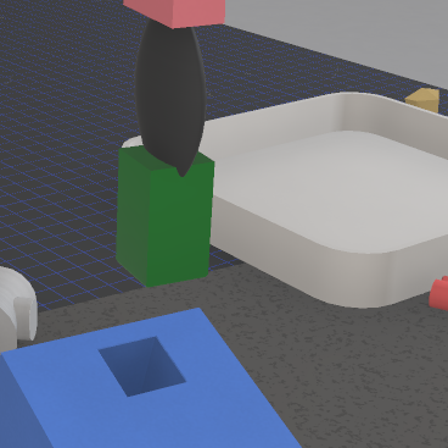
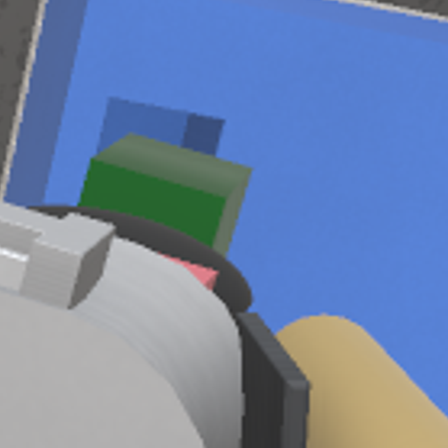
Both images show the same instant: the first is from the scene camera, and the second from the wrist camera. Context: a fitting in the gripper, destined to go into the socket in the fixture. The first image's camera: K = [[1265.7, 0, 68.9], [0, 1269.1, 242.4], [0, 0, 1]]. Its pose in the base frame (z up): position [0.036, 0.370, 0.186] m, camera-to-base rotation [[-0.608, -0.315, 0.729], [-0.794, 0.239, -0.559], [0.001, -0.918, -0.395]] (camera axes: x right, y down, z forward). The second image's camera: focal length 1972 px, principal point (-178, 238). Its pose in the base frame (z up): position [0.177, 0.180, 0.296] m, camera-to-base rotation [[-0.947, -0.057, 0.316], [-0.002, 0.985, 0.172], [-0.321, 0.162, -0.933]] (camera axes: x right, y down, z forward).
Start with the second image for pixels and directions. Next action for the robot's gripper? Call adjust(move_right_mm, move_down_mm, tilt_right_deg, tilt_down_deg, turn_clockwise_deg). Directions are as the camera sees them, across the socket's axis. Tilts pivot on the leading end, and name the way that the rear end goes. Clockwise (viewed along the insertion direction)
adjust(1.7, 0.4, 18, 4, -3)
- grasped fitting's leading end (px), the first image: (161, 269)
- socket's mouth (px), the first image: (142, 365)
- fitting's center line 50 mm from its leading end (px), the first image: (172, 24)
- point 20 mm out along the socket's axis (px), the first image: (159, 296)
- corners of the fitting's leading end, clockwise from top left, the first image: (118, 262), (174, 252), (205, 277), (146, 287)
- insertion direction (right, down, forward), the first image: [-0.14, 0.76, 0.64]
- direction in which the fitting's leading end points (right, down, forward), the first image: [-0.01, 0.92, 0.40]
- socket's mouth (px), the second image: (154, 166)
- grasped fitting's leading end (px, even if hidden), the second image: (174, 208)
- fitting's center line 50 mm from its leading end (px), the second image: (91, 292)
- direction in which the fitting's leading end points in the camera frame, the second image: [0.31, -0.16, 0.94]
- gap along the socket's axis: 26 mm
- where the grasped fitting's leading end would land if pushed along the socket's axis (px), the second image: (140, 162)
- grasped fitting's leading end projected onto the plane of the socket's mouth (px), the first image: (138, 359)
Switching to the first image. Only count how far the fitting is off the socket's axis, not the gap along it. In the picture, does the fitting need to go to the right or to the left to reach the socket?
It needs to go to the right.
